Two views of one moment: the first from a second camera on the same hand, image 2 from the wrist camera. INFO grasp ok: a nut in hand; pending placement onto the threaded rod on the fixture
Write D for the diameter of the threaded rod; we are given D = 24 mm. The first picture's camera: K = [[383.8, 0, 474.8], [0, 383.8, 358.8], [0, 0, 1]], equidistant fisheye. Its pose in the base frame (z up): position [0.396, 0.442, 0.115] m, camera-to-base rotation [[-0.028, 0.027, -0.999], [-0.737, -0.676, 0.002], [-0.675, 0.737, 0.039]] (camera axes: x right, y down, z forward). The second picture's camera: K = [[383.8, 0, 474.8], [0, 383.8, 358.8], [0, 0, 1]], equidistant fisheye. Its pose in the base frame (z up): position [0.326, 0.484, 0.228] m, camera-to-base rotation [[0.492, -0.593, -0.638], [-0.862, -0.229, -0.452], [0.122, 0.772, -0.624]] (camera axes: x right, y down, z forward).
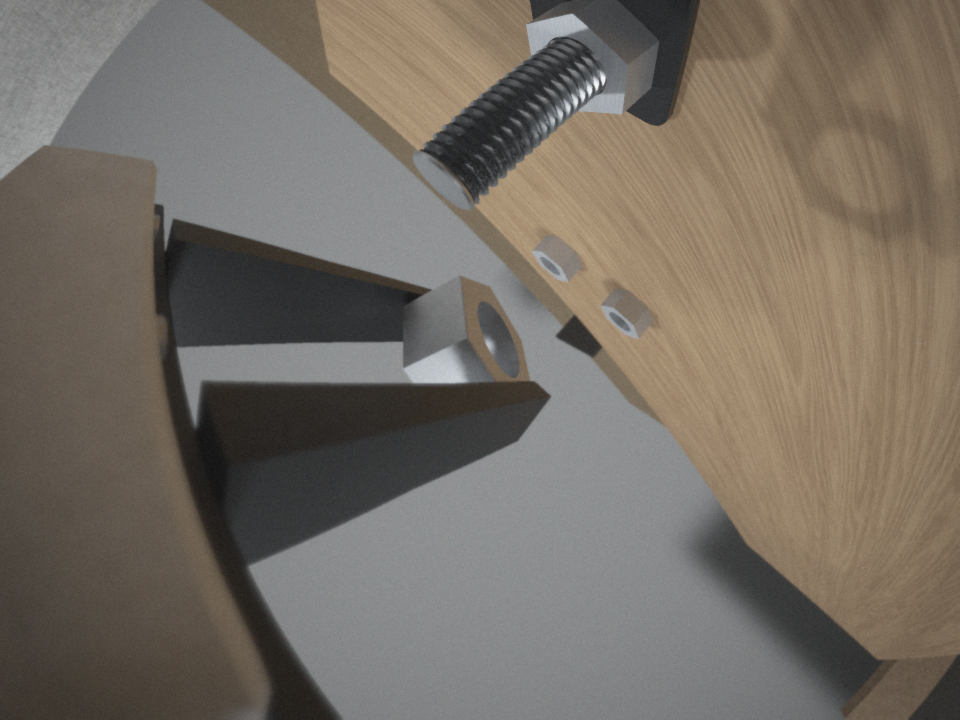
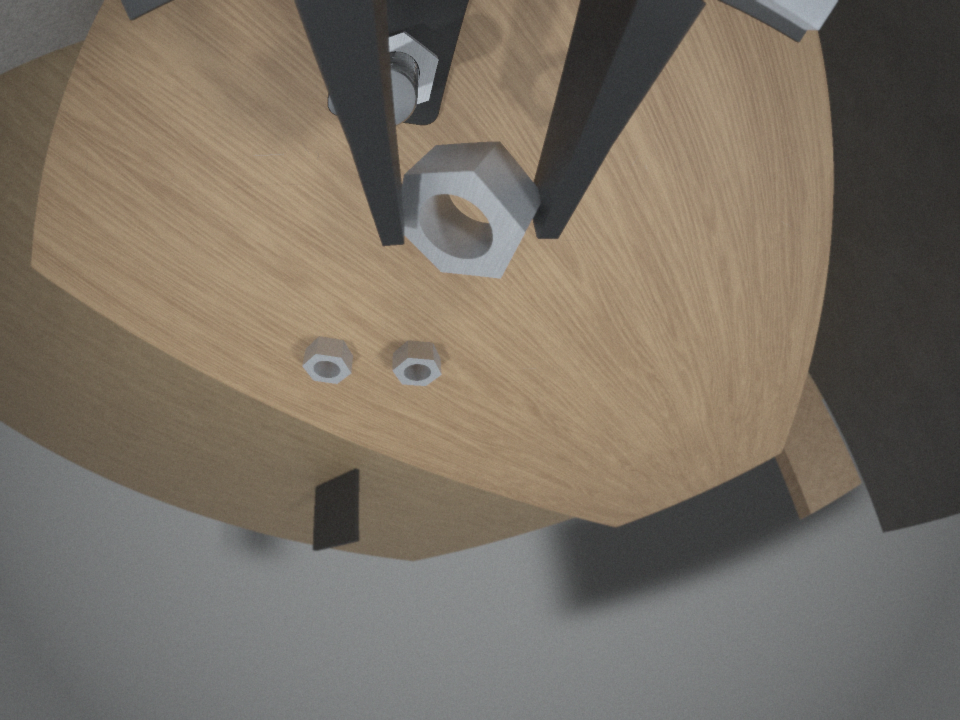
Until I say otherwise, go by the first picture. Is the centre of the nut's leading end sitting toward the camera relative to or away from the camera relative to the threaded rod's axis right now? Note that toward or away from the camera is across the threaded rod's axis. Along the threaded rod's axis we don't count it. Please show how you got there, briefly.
The first picture: leading end at (499, 339), threaded rod at (440, 183)
The second picture: leading end at (480, 193), threaded rod at (383, 99)
Let g be the gap along the axis, d the offset away from the first picture's camera, and s the offset to the right in the first picture
s ≈ 43.1 mm
In the first picture it looks 19.4 mm out along the axis: 0.97 g + 0.23 d - 0.05 s = 19.4
In the second picture it looks 17.8 mm out along the axis: 0.22 g + 0.95 d + 0.22 s = 17.8
Solving: g = 21.3 mm, d = 3.8 mm
Final answer: away
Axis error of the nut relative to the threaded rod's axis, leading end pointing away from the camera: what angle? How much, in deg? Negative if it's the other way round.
-26
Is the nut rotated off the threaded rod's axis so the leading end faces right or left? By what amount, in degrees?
right, 17°
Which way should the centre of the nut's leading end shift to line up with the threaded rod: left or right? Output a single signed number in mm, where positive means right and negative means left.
-43.1
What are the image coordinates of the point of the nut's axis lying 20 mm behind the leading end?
(444, 364)
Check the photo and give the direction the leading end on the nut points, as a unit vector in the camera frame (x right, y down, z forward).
[0.84, -0.38, -0.38]
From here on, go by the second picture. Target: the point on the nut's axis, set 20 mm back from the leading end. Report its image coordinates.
(455, 227)
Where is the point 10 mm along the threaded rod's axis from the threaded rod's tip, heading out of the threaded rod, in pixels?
(380, 105)
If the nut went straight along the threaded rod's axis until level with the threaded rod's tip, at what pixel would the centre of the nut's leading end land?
(473, 169)
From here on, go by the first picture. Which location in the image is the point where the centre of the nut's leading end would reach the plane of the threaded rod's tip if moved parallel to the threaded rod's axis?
(547, 287)
